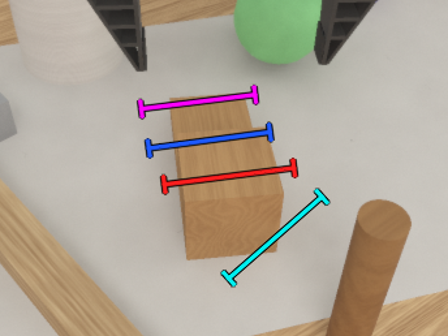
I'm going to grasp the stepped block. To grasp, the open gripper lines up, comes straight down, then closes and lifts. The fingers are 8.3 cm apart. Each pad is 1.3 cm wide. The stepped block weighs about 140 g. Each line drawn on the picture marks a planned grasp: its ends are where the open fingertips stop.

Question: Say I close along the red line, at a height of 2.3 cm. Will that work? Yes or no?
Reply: Yes
